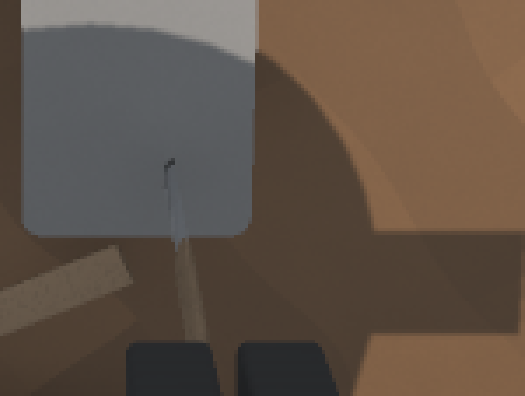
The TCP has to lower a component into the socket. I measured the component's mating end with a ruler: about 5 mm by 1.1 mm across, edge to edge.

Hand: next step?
It's lined up and straight, so guide it straight in.
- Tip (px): (169, 180)
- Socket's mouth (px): (169, 176)
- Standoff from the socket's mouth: 0.1 cm
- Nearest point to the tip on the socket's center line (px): (170, 181)
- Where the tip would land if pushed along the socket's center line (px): (169, 175)
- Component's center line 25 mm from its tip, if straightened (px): (196, 334)
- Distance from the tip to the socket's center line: 0.0 cm
